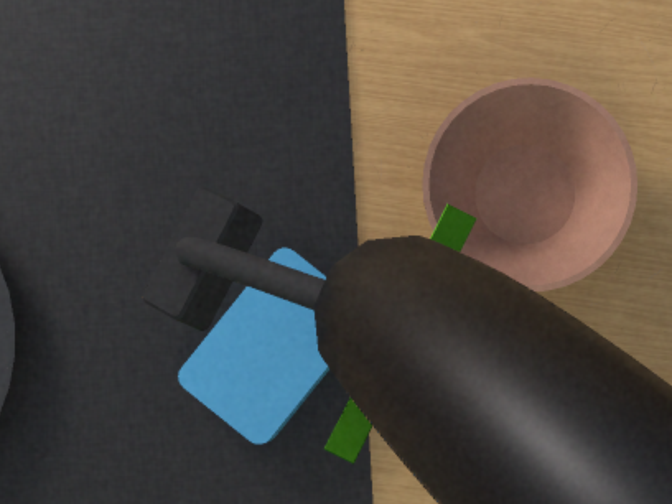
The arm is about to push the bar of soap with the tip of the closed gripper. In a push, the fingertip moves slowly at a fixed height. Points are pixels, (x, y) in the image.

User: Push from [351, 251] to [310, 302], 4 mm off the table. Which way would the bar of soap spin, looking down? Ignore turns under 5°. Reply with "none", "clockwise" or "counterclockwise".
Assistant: none
